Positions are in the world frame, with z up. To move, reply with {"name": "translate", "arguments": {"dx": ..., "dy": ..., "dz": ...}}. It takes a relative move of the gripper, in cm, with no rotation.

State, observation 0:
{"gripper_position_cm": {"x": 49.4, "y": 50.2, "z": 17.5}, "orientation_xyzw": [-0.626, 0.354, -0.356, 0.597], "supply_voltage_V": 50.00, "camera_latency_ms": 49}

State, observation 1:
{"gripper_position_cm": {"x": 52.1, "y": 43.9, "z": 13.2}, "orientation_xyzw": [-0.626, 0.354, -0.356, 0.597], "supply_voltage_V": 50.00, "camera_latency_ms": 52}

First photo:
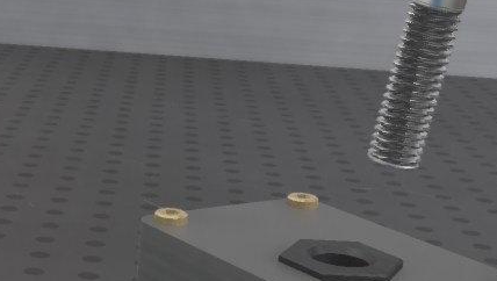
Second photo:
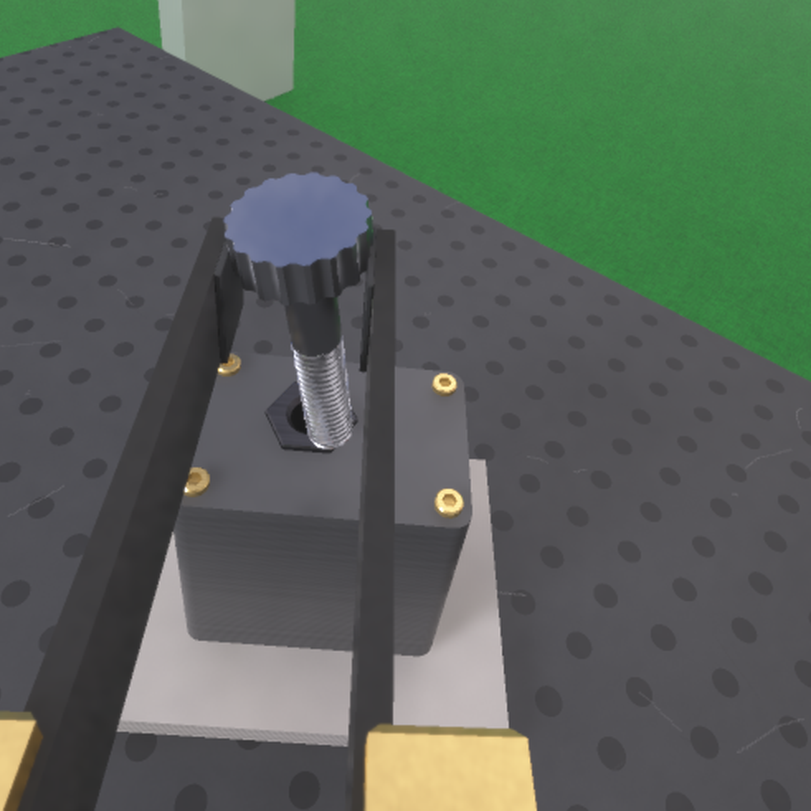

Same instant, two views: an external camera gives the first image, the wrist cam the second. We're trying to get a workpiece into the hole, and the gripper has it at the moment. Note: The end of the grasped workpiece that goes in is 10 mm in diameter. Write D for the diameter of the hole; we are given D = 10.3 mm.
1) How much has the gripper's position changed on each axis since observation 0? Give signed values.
{"x": 2.7, "y": -6.3, "z": -4.3}
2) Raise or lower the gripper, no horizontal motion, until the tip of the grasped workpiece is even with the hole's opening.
{"name": "translate", "arguments": {"dx": 0.0, "dy": 0.0, "dz": -1.5}}
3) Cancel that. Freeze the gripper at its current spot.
{"name": "translate", "arguments": {"dx": 0.0, "dy": 0.0, "dz": 0.0}}
